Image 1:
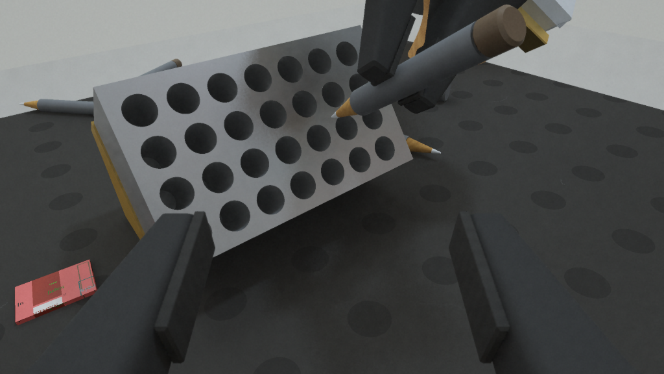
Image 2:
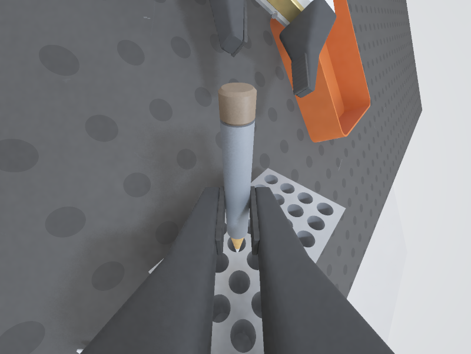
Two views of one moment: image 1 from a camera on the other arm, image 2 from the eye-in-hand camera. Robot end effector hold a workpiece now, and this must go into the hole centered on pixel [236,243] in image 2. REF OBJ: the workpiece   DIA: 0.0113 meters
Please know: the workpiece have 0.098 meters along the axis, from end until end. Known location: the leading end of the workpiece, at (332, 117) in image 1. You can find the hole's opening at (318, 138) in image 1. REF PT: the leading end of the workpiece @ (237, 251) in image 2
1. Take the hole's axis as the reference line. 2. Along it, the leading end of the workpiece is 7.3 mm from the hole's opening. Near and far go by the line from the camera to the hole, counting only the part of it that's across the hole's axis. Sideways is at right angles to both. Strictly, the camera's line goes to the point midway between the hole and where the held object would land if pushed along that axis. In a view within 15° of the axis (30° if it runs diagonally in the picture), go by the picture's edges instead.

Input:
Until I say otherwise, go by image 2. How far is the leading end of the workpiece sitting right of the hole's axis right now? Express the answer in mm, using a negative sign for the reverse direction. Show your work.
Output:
Leading end at (237, 251), hole at (236, 243)
Gap along the axis ≈ 7.3 mm
Pushed straight in, it lands at (237, 256)
Its miss has a component of 0.8 px right
Scale that way ≈ 1.48 px/mm
Offset = 0.8 / 1.48 = 0.5 mm
=> 0.5

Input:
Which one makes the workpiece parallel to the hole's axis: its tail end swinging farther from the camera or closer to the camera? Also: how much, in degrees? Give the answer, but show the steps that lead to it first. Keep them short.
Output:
If it were straight, the workpiece would be seen about 25° from end-on
It's seen about 27° from end-on
Its tail end leans 27 - 25 = 2° farther from the camera, so its leading end points closer to the camera
=> Closer, 2 degrees

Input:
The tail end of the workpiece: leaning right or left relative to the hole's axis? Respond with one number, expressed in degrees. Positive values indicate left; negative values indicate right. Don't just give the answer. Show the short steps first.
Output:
Leading end at (237, 251)
50 mm back along its center line: (237, 198)
If it were straight, that would be at (237, 200)
The difference has a component of 0.6 px left
At about 2.21 px/mm, that's 0.6 / 2.21 = 0.3 mm
Its tail end leans asin(0.3 / 50) = 0° that way
=> 0

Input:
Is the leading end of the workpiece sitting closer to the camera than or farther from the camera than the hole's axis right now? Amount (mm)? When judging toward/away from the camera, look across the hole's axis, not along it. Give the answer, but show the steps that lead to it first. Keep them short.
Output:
Image 2: leading end at (237, 251), hole at (236, 243)
Image 1: leading end at (332, 117), hole at (318, 138)
Let g be the gap along the axis, d the offset away from image 2's camera, and s the offset to the right in image 2
s ≈ 0.5 mm
In image 2 it looks -5.0 mm out along the axis: 0.46 g + 0.89 d = -5.0
In image 1 it looks 10.0 mm out along the axis: 0.52 g - 0.69 d - 0.51 s = 10.0
Solving: g = 7.3 mm, d = -9.4 mm
=> Closer, 9.4 mm

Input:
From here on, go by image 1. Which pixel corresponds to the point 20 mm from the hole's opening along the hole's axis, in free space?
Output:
(340, 127)

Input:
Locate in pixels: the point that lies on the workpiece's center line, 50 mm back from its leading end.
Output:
(399, 82)

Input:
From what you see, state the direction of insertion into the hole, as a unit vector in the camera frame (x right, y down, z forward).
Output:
[-0.49, 0.13, 0.86]

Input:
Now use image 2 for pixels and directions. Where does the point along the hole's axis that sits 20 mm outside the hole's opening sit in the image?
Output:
(236, 227)

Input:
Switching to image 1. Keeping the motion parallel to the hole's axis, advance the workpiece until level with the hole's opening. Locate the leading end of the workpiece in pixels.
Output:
(325, 121)
